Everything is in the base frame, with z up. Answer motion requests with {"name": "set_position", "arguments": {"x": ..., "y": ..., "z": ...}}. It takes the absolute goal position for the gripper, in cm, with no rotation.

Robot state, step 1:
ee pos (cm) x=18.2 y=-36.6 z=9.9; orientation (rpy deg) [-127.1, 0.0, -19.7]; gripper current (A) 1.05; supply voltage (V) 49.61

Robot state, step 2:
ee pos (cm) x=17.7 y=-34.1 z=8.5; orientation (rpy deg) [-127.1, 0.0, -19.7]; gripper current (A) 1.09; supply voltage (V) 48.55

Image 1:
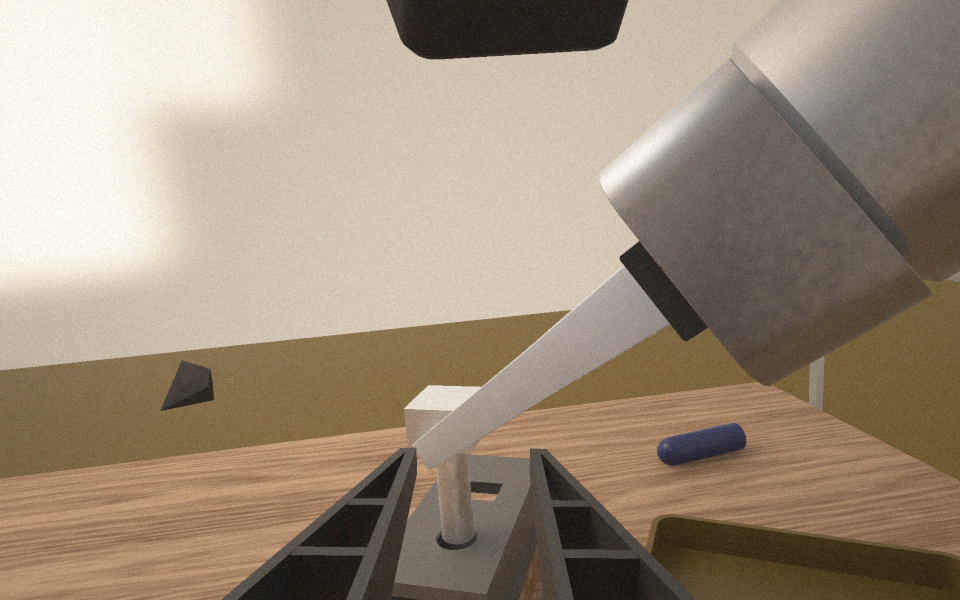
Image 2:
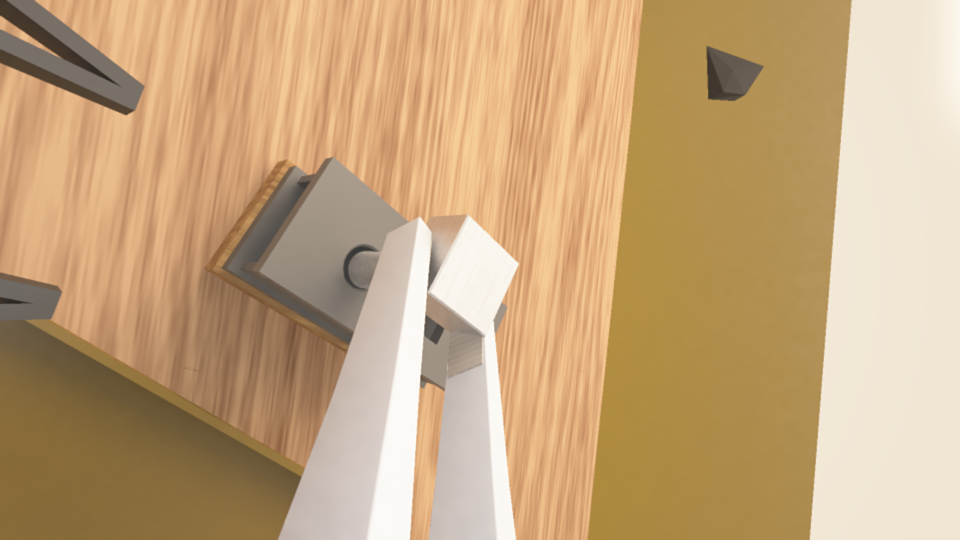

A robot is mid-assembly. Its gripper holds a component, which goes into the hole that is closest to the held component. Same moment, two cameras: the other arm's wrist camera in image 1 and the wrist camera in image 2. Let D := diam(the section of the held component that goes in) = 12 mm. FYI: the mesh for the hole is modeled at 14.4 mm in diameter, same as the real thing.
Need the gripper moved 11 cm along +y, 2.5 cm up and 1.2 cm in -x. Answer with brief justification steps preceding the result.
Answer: Now at x=17.7 y=-34.1 z=8.5
Move by x=-1.2 y=11.0 z=2.5
x: 17.7 - 1.2 = 16.5
y: -34.1 + 11.0 = -23.1
z: 8.5 + 2.5 = 11.0
So: {"name": "set_position", "arguments": {"x": 16.5, "y": -23.1, "z": 11.0}}
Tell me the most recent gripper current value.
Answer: 1.09 A
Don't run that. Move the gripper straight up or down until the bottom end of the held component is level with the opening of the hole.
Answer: {"name": "set_position", "arguments": {"x": 17.7, "y": -34.1, "z": 8.4}}
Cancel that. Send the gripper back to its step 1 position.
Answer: {"name": "set_position", "arguments": {"x": 18.2, "y": -36.6, "z": 9.9}}
